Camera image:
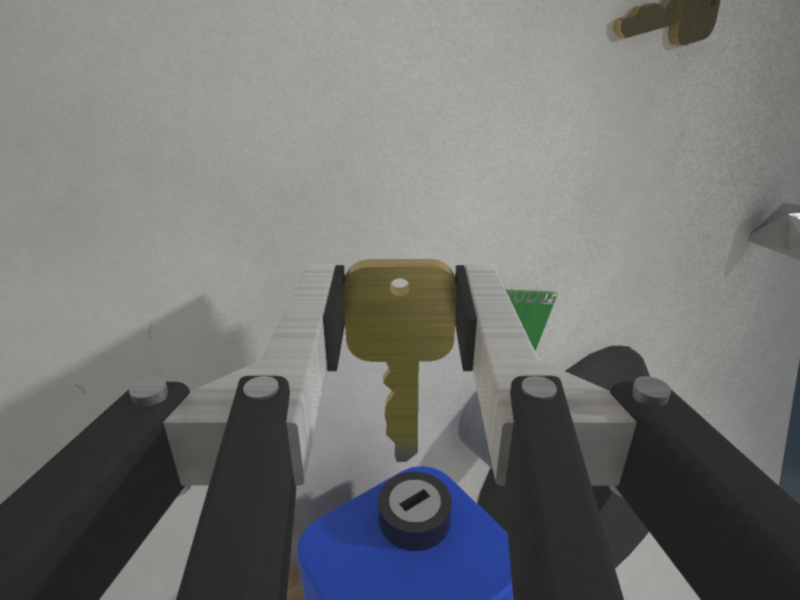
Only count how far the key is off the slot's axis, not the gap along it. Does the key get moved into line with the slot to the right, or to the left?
right
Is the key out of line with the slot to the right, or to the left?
left
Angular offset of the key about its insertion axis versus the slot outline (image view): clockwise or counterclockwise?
clockwise
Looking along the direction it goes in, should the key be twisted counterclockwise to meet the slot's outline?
Yes.
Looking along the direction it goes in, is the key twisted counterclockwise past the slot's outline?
No.
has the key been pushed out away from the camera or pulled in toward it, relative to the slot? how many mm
pulled in toward the camera, 3.7 mm
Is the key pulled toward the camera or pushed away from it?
pulled
